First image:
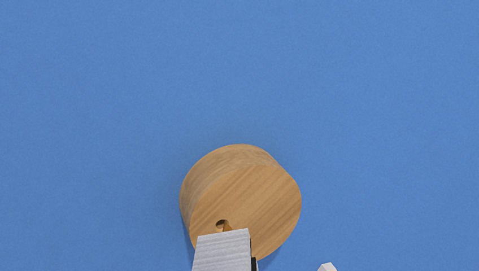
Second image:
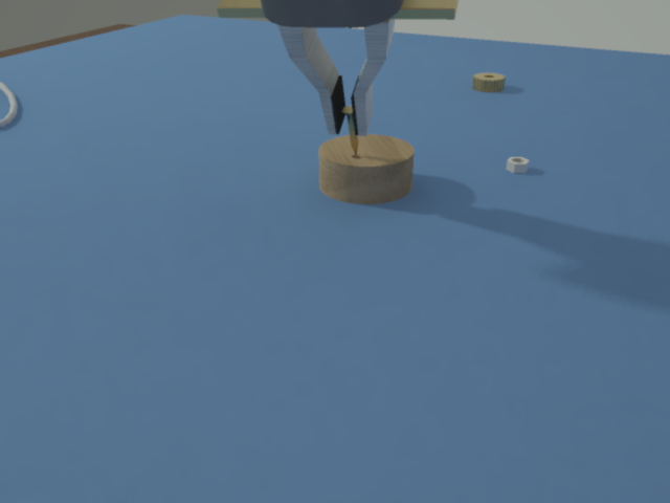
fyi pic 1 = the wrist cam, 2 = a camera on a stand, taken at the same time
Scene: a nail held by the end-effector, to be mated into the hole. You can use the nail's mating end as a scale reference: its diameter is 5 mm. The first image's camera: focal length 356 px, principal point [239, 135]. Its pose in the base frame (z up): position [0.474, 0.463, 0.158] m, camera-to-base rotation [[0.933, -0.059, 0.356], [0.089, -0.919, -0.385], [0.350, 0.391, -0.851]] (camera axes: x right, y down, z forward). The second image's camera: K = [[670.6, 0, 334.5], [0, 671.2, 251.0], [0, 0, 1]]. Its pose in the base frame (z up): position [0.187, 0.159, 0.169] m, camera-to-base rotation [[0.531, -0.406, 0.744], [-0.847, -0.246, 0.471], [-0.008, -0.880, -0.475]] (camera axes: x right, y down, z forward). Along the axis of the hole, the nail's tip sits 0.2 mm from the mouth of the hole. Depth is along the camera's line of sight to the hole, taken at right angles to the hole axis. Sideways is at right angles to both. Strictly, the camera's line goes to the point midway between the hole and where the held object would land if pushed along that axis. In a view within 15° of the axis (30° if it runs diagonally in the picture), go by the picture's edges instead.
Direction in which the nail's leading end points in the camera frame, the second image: [0.13, 0.81, 0.57]
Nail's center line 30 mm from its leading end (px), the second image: [350, 109]
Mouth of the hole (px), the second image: [357, 156]
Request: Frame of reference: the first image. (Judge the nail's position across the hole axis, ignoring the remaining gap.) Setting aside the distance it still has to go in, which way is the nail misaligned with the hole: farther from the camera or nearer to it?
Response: Nearer
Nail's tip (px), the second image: [356, 154]
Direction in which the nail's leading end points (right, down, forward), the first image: [-0.20, -0.35, 0.91]
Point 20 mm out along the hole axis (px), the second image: [357, 124]
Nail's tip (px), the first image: [225, 222]
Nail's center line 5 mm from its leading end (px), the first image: [226, 228]
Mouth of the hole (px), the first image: [221, 225]
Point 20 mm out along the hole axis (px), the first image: [235, 253]
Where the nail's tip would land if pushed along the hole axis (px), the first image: [225, 221]
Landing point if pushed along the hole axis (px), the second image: [355, 155]
